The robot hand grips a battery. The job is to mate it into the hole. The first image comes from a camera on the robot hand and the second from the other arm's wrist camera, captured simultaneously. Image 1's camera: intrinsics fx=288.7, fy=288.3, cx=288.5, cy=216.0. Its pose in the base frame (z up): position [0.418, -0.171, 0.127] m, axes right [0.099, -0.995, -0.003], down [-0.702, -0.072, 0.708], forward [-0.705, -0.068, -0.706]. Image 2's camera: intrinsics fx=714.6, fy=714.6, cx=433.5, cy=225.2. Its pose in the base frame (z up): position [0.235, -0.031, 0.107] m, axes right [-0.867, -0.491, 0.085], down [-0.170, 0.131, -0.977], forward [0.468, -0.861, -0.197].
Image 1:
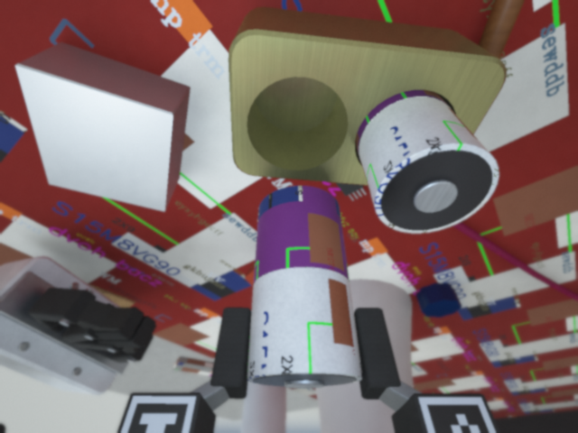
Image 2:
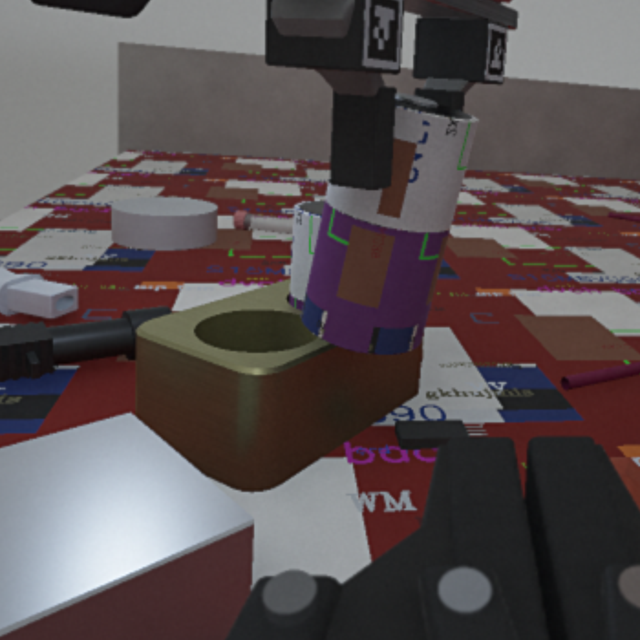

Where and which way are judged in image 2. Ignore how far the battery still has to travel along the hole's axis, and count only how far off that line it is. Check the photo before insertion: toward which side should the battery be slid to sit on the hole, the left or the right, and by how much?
The left, 28.2 mm
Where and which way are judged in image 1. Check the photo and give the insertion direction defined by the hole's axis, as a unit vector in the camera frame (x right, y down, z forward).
[0.00, -0.71, 0.71]
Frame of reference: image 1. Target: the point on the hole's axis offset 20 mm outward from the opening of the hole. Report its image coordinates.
[298, 162]
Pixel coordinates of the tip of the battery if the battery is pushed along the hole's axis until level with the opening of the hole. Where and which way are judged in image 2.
[360, 353]
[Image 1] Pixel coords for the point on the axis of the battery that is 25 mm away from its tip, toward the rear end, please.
[300, 267]
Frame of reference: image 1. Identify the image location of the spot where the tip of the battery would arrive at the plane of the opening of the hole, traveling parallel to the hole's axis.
[298, 199]
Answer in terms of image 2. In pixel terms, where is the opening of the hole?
[258, 329]
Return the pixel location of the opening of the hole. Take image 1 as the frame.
[297, 129]
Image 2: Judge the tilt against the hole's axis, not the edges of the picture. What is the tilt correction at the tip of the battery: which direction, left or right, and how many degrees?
Right, 8°
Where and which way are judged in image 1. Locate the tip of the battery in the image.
[298, 211]
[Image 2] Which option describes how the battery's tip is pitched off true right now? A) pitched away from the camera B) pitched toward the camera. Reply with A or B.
A
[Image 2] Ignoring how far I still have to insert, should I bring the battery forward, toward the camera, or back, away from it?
I should bring it back.
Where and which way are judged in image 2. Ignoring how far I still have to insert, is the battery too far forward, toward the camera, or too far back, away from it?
It's too far forward.
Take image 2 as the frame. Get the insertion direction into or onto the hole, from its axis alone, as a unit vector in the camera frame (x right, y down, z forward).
[-0.09, 0.98, 0.20]
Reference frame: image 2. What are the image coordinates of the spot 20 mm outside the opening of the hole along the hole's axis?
[261, 261]
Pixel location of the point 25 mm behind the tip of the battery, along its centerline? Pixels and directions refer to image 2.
[382, 239]
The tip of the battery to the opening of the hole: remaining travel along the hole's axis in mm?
7.8 mm
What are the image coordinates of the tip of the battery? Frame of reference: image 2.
[362, 326]
